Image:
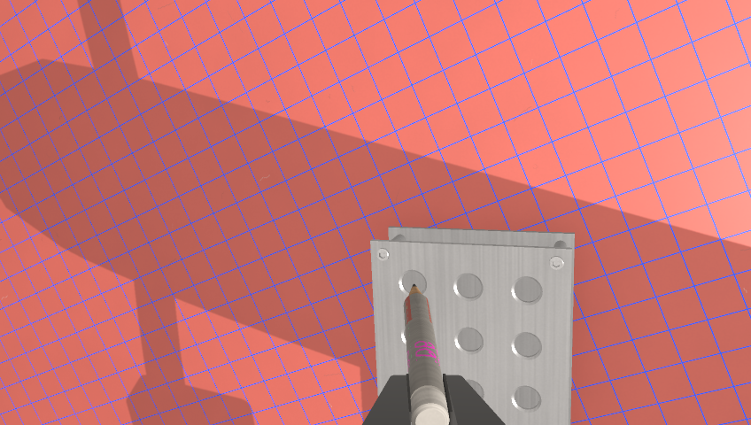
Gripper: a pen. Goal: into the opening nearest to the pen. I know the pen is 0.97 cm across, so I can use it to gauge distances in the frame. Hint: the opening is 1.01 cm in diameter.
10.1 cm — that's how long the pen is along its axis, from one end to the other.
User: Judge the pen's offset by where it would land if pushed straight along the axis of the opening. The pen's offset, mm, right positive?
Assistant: 1.4 mm
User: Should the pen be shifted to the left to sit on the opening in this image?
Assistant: Yes
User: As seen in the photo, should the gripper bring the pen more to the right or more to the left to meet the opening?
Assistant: It should bring it more to the left.
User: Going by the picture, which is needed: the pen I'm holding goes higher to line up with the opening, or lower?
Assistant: lower
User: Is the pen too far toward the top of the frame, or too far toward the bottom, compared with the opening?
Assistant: Too far toward the top
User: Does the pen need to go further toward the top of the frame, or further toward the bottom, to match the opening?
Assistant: Further toward the bottom
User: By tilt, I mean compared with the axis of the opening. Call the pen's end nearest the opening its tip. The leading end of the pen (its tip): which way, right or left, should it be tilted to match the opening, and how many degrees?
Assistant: Right, 18°
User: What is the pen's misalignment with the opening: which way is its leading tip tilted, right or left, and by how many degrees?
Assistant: Left, 18 degrees
